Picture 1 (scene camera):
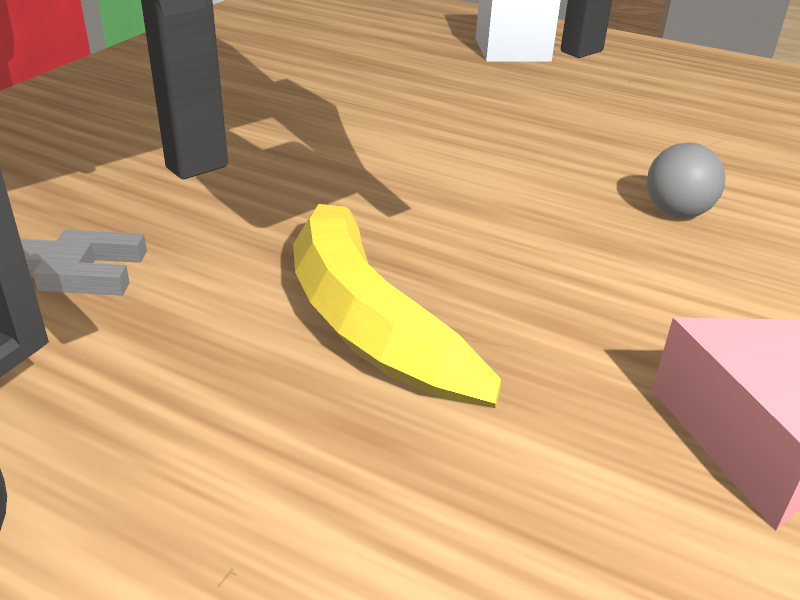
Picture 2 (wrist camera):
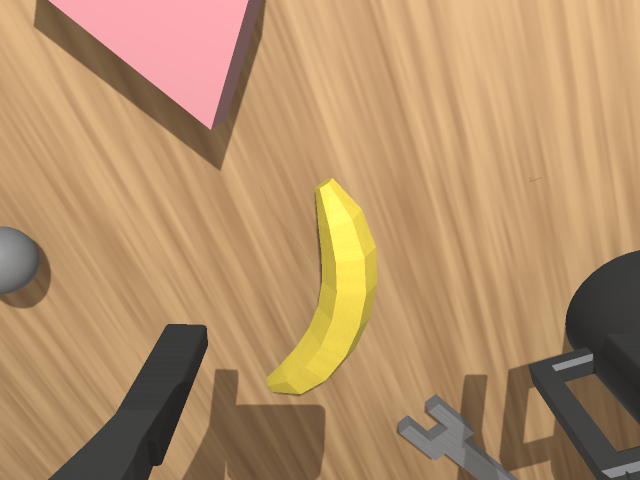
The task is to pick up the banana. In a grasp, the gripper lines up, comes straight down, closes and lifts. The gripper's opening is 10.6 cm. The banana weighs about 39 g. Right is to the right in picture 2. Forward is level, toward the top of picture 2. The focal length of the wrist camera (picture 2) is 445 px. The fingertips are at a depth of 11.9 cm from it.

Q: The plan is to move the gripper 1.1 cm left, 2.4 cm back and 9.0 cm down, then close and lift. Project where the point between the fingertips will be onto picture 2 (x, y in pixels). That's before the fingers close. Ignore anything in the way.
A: [345, 273]

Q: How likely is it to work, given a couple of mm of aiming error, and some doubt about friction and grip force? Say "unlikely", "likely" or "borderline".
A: likely
